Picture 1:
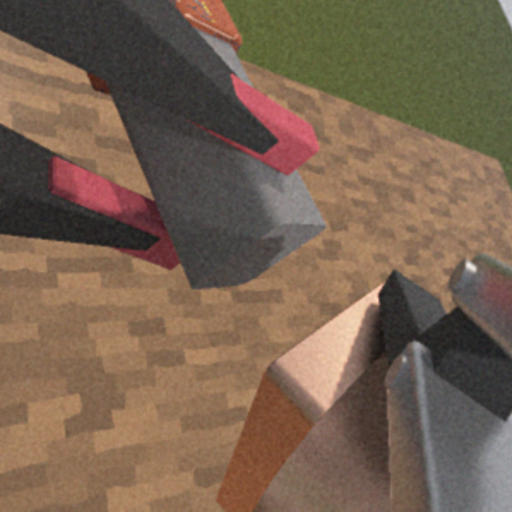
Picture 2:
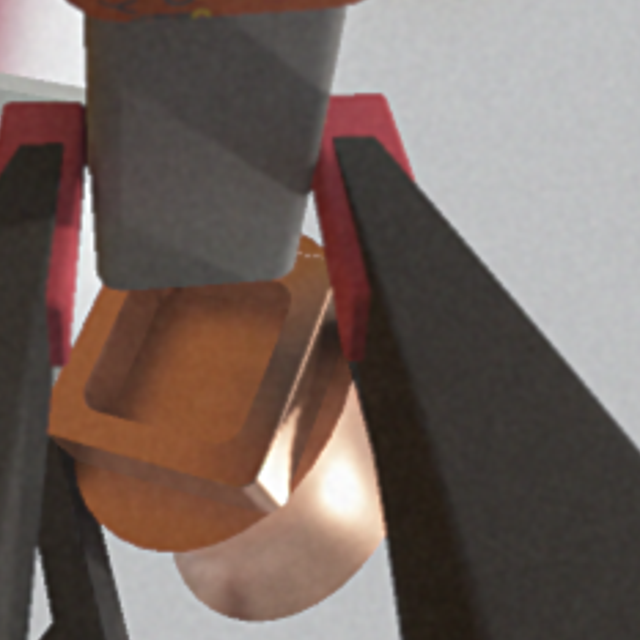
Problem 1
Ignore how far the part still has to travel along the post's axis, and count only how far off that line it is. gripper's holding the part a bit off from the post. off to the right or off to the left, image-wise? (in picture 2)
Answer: to the right

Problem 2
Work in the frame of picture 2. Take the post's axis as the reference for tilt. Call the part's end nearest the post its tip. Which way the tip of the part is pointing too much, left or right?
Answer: It points too much to the left.

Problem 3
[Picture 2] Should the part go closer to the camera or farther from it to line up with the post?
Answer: Farther

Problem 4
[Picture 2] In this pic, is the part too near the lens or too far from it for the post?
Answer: Too near

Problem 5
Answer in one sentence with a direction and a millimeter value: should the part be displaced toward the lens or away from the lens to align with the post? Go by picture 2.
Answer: It should be displaced 7.4 mm away from the lens.
